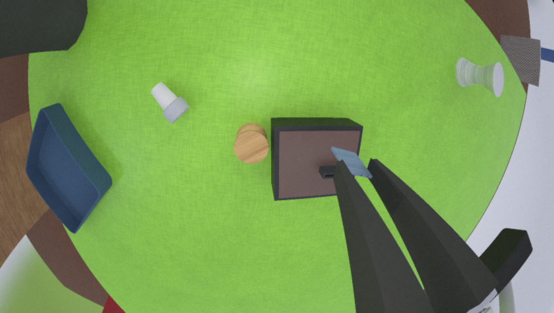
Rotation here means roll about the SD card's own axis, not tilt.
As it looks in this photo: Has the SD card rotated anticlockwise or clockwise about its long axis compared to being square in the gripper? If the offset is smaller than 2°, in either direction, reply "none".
clockwise
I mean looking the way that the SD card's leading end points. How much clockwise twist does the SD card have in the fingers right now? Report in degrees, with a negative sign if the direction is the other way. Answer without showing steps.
16
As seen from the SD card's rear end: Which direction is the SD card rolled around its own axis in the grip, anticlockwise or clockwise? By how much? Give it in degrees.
16° clockwise
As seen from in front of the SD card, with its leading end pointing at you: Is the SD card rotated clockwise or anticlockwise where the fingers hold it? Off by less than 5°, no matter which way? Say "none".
anticlockwise
